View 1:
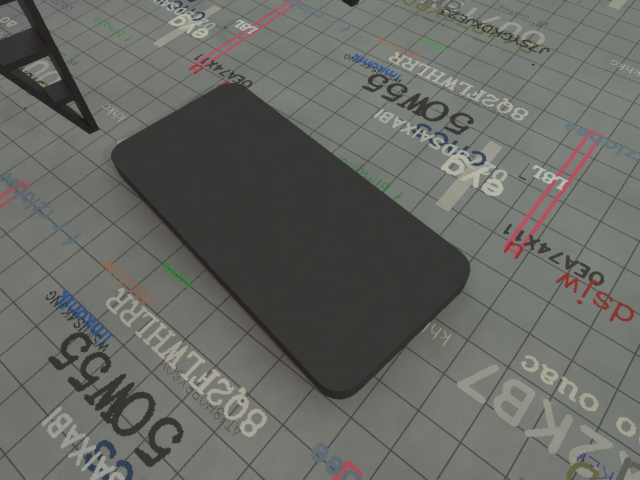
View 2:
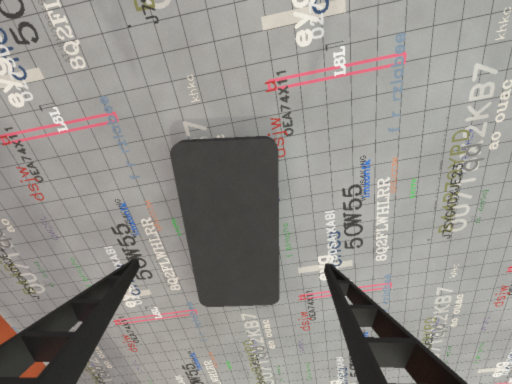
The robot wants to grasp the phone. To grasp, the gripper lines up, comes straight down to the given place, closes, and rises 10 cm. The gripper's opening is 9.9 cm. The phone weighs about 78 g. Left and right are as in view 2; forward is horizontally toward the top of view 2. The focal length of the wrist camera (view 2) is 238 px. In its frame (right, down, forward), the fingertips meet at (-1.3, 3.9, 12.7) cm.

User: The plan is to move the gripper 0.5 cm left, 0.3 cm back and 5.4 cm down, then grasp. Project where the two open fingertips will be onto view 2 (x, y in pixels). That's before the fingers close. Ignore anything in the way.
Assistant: (165, 216) and (297, 219)

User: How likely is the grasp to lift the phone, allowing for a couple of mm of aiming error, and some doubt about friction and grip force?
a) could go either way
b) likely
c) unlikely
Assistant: a
